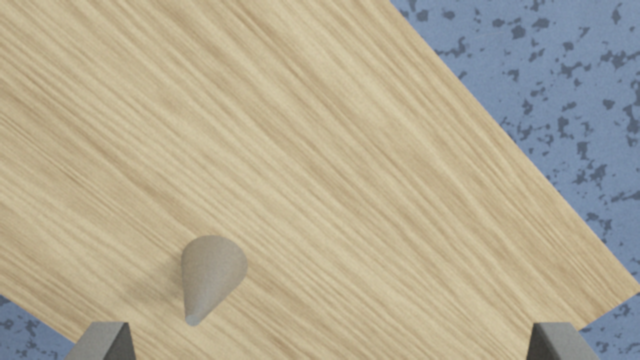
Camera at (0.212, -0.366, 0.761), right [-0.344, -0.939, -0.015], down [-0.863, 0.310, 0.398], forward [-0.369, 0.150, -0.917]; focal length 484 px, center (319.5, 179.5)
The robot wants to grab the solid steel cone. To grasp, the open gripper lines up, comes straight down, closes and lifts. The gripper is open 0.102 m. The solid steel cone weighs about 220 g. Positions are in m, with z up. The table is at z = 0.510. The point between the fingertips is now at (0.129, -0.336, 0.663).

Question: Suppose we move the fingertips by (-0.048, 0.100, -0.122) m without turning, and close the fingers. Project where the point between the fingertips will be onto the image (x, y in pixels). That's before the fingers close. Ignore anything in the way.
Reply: (188, 298)

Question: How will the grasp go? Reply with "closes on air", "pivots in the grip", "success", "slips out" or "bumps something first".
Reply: success

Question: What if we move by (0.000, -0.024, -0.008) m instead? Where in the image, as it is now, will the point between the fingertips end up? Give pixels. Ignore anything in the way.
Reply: (415, 297)

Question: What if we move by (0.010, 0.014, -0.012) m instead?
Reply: (269, 297)

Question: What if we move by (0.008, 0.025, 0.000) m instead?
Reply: (229, 344)

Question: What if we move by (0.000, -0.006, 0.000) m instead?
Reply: (350, 335)

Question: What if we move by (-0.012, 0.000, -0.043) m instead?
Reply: (340, 280)
